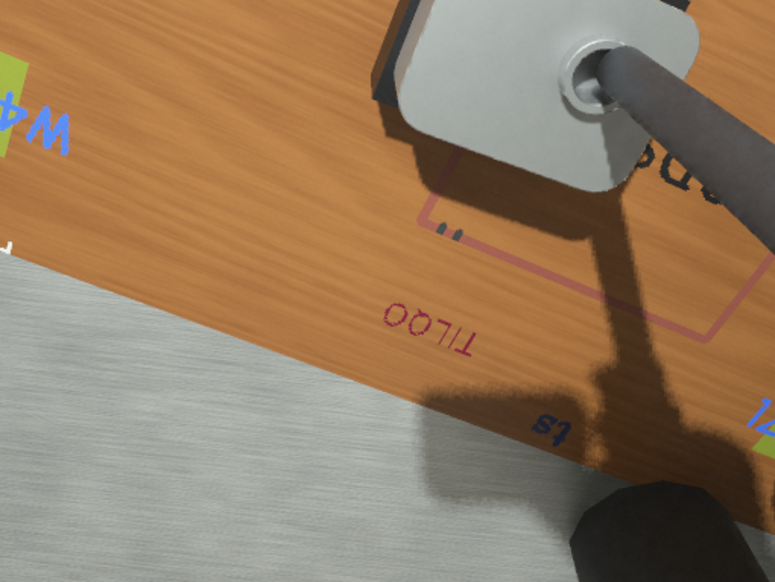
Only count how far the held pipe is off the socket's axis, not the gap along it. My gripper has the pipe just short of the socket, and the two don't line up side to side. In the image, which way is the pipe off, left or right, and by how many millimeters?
Right, 5.0 mm
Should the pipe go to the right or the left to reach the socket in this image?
The left
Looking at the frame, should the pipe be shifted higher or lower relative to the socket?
Lower
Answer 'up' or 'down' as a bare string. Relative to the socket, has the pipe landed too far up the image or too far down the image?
up
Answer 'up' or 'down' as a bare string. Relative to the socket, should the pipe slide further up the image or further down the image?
down
